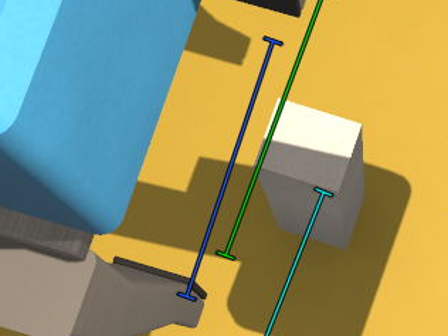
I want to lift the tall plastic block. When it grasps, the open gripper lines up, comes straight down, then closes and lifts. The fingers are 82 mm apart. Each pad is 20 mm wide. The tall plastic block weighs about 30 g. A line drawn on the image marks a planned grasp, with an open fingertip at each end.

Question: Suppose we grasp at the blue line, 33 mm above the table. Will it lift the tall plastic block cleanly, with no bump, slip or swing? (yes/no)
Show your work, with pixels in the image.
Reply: Open fingertips: [186, 296] and [273, 41]
Way in: clear.
Between the pads: nothing. They close 4 mm to the side of it.
Answer: no
